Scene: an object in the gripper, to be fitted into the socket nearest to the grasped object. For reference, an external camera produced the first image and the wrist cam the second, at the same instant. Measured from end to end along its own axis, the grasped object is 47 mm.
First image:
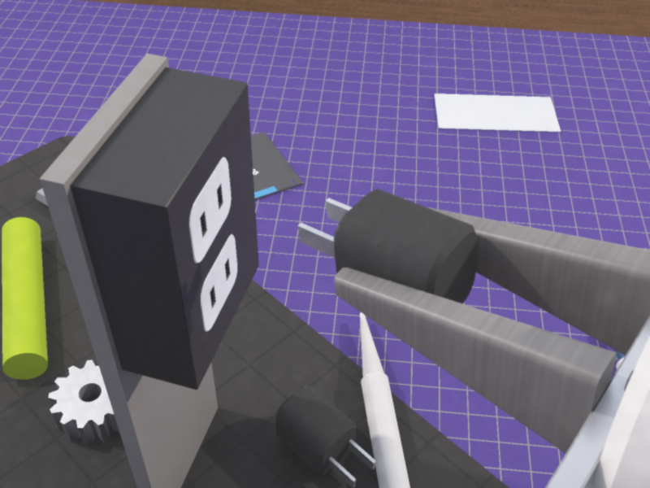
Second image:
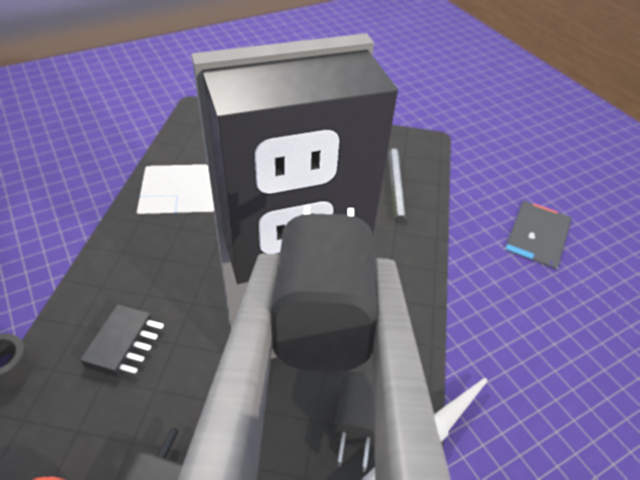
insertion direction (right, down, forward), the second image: [-0.31, -0.71, 0.63]
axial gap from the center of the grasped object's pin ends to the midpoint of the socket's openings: 31.7 mm
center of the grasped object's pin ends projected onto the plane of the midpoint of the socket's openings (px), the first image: (210,196)
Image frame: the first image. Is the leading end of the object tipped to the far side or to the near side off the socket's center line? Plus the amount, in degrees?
20° to the far side
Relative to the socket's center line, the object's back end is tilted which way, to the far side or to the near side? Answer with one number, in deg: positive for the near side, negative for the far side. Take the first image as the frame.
20
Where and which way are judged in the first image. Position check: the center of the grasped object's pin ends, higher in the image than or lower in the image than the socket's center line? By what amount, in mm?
3.8 mm higher
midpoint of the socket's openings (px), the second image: (297,163)
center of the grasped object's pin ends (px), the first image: (313,219)
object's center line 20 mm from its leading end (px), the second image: (326,260)
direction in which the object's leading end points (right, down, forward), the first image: [-0.79, -0.35, 0.50]
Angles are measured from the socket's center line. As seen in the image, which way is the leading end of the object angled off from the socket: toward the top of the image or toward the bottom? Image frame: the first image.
top
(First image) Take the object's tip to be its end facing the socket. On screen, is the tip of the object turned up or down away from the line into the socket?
up
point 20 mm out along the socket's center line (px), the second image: (315,202)
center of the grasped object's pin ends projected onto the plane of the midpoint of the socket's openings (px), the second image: (298,151)
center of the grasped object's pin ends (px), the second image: (328,215)
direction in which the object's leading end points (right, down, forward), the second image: [0.04, -0.64, 0.76]
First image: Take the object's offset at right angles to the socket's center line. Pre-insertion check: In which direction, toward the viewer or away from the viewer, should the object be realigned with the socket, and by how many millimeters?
Away from the viewer, 3.7 mm
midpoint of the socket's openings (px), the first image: (211,210)
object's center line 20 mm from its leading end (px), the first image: (370,244)
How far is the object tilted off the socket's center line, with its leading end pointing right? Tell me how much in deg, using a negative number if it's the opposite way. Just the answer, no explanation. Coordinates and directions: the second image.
17
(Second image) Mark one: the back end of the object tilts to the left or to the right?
left
